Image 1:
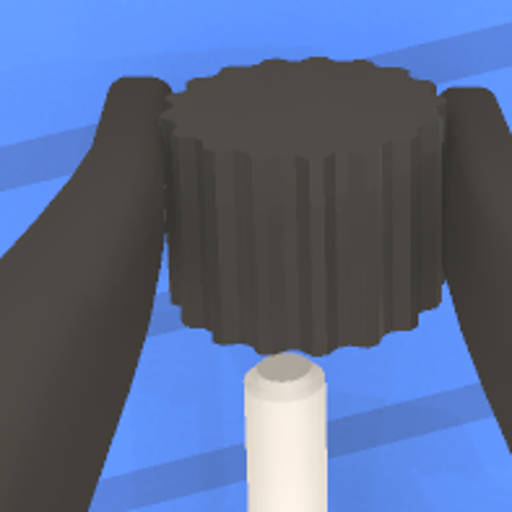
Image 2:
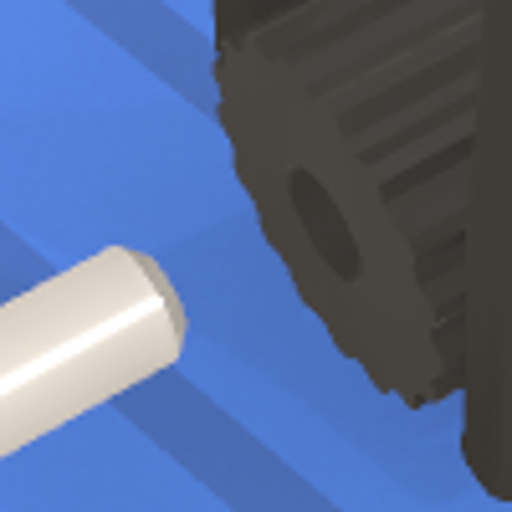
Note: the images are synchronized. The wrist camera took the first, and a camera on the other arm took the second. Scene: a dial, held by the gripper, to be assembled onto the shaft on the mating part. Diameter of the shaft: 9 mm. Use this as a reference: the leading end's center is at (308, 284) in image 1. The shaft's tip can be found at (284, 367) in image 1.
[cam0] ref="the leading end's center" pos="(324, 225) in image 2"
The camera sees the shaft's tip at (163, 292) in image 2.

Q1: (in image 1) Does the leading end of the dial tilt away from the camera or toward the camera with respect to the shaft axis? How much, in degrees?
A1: 0°
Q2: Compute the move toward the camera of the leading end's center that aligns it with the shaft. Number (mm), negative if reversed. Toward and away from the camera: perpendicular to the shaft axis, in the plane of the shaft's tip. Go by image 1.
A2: -2.5
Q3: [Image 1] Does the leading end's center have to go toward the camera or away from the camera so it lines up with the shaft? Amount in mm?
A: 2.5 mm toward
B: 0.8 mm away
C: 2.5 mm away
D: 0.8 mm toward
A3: C
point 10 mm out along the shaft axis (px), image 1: (281, 286)
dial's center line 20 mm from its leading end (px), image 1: (304, 109)
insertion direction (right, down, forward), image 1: [-0.01, 0.96, 0.29]
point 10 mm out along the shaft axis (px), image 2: (285, 225)
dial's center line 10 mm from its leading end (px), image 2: (444, 159)
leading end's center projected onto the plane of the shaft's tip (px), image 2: (183, 302)
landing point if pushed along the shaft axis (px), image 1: (311, 378)
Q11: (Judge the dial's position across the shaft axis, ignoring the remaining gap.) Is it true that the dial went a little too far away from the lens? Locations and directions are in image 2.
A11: No
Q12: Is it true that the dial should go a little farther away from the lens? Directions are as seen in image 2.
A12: Yes
